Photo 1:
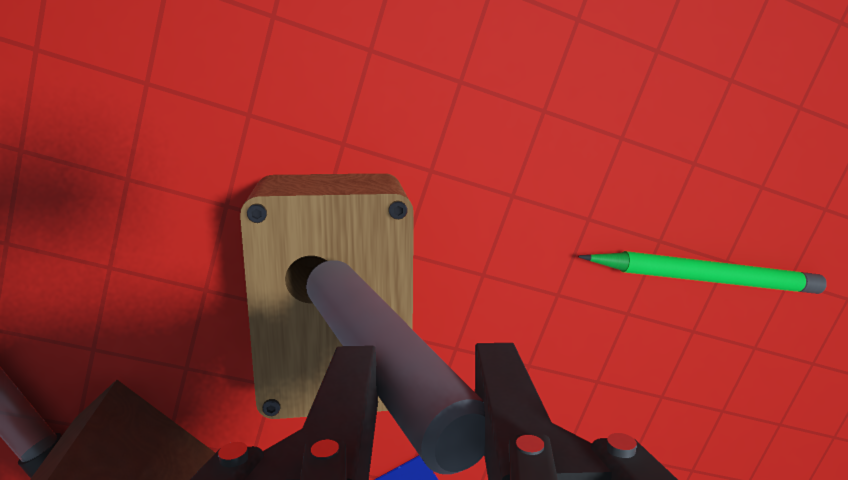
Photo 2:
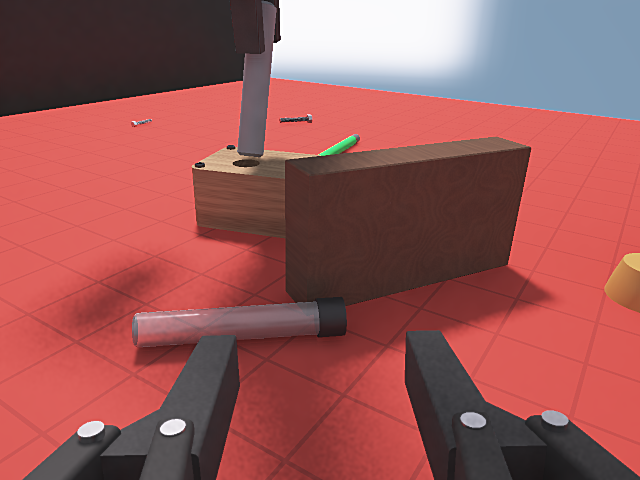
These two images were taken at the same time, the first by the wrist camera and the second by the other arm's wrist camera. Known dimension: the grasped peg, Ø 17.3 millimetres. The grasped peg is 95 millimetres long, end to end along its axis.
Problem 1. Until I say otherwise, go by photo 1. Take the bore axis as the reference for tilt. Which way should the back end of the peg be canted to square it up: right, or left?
It should be canted left.

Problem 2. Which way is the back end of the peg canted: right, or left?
It's canted right.

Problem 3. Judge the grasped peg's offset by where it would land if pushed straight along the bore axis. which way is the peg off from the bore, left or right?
right

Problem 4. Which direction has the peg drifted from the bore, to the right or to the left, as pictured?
It has drifted to the right.
